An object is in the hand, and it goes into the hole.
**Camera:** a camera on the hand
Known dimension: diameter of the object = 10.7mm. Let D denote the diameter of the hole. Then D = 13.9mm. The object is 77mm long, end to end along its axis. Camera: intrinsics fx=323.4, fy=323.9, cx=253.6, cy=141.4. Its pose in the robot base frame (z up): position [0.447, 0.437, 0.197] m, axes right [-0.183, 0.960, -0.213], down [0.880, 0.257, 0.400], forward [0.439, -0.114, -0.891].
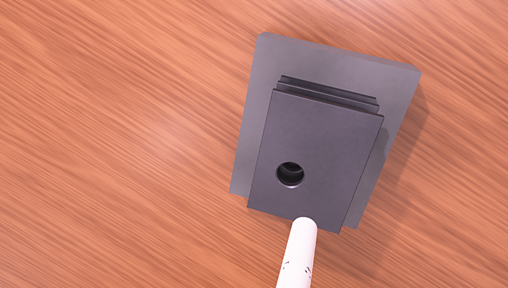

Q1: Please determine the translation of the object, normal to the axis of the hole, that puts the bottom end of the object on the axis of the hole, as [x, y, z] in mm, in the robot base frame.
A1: [-6.5, -11.4, 0.0]

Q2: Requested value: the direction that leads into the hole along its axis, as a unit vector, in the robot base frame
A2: [0.00, 0.00, -1.00]

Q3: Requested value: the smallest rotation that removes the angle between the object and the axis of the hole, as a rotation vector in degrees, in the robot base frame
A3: [-3, 5, 0]

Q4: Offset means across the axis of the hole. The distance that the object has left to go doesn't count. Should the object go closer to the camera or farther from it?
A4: Closer

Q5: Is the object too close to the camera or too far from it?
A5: Too far

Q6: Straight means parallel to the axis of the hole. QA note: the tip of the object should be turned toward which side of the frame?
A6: Left

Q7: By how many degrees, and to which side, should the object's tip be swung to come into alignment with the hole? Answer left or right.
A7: 2.7 degrees, left

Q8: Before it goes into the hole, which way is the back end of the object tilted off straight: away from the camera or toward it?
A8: The back end is tilted 5.4° toward the camera.

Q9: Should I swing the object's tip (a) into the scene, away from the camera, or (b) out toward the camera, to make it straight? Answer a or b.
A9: b

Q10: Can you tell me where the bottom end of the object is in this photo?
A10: [304, 228]

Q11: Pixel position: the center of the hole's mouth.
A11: [290, 175]

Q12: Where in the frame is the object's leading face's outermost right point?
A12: [317, 231]

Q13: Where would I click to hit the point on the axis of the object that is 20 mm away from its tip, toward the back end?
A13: [298, 257]

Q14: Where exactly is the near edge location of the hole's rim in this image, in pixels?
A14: [291, 163]

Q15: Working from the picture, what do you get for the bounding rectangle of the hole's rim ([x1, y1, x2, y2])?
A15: [276, 162, 303, 186]

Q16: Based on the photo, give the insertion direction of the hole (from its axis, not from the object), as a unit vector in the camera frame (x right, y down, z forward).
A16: [0.21, -0.40, 0.89]

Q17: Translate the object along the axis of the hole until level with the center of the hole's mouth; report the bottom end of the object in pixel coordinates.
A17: [308, 191]
